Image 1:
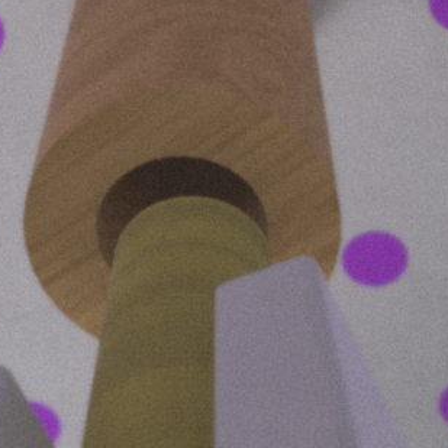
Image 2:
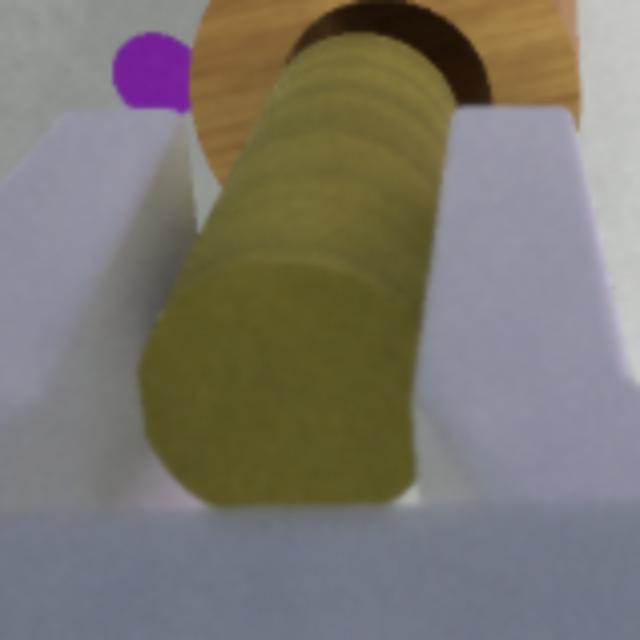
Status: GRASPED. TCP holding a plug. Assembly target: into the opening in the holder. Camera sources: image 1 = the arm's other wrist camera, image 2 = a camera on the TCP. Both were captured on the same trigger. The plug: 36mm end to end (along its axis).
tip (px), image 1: (192, 264)
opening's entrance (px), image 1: (181, 231)
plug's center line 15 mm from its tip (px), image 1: (188, 405)
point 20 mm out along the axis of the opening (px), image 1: (173, 412)
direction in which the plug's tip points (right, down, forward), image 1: [0.02, -0.34, 0.94]
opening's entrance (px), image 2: (386, 101)
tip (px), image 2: (364, 126)
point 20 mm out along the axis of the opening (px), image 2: (357, 222)
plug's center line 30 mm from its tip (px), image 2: (307, 341)
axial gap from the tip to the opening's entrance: 4.8 mm
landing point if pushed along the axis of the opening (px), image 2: (370, 101)
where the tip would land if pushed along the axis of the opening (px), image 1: (193, 227)
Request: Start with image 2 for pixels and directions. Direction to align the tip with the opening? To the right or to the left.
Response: right
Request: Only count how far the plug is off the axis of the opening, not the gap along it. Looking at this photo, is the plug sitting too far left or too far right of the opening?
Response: It's sitting too far left.
